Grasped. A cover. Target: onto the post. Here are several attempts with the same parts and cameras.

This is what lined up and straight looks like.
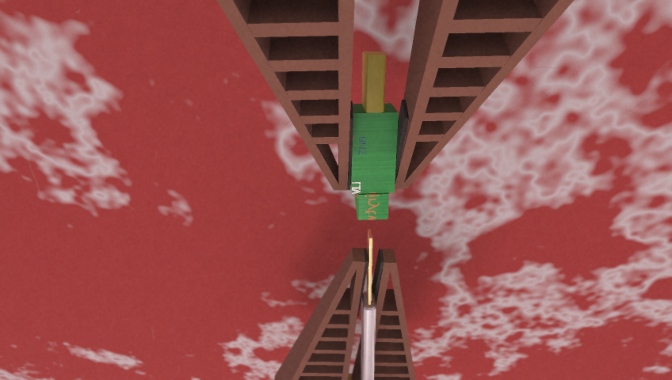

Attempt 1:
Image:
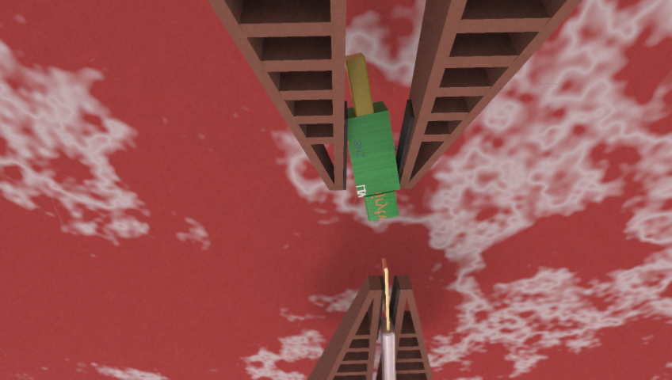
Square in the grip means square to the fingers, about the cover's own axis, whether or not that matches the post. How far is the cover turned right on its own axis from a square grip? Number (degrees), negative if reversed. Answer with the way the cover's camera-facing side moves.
0
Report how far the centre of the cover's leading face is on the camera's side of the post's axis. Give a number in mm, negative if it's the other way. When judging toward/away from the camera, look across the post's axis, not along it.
-1
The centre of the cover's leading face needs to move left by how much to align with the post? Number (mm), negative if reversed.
-1
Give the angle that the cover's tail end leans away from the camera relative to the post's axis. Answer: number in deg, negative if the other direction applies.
-1
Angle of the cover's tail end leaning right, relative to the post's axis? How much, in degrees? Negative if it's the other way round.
-7
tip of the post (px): x=384, y=262
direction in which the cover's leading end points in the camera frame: [0.20, 0.88, 0.42]
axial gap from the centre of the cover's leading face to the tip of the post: 20 mm

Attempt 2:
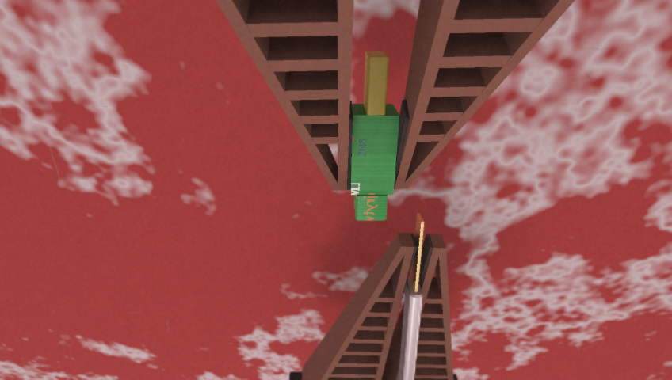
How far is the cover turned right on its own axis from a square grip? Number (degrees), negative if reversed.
-1
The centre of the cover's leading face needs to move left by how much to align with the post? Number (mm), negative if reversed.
-17
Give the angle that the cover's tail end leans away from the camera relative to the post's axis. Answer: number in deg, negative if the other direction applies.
-2
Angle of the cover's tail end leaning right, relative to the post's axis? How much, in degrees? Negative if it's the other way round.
1
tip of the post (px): x=420, y=216
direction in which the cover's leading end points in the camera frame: [0.00, 0.89, 0.46]
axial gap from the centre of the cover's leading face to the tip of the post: 2 mm

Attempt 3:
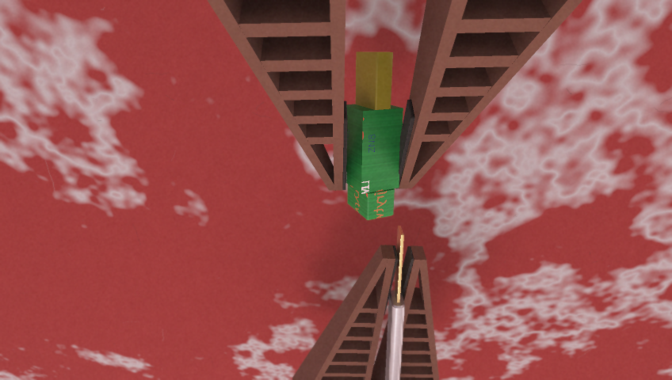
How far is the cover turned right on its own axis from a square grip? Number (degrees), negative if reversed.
22
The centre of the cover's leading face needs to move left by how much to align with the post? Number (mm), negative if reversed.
-10
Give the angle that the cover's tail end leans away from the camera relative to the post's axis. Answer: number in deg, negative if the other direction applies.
3
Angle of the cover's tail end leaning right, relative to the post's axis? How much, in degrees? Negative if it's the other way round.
0
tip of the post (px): x=400, y=229
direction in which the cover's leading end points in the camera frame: [0.01, 0.93, 0.37]
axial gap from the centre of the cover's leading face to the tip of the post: 8 mm

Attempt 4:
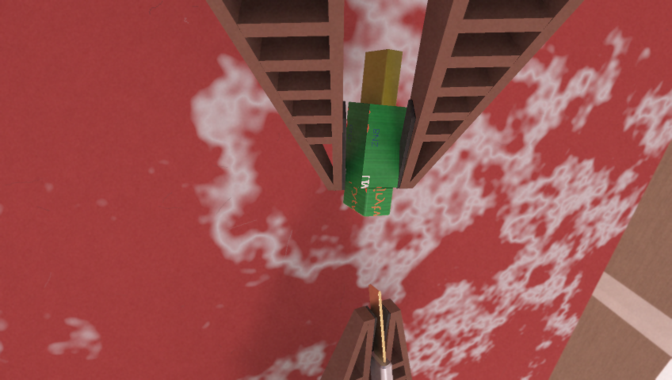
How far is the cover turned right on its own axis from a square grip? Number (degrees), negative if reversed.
25
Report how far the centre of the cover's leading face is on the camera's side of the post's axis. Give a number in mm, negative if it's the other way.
-2
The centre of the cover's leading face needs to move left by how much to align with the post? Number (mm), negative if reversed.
-1
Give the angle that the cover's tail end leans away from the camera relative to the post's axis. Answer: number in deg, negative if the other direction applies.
2
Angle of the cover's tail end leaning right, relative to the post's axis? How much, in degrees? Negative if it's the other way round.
11
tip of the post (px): x=374, y=287
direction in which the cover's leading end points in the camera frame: [-0.09, 0.96, 0.25]
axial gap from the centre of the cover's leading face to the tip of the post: 27 mm

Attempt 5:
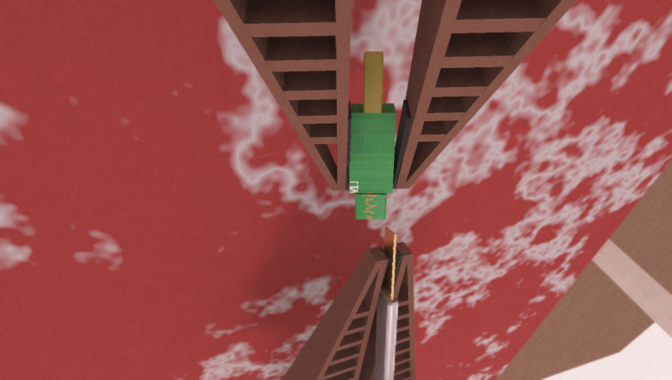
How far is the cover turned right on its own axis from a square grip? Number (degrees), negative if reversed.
-6
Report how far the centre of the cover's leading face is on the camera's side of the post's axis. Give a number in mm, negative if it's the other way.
4
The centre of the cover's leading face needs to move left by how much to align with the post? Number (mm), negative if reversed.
-7
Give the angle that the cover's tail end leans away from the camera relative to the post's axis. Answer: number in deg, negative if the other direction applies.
0
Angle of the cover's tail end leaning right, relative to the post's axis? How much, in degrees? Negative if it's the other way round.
0
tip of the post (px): x=390, y=230
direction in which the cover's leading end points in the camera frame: [0.02, 0.91, 0.42]
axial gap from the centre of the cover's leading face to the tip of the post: 10 mm
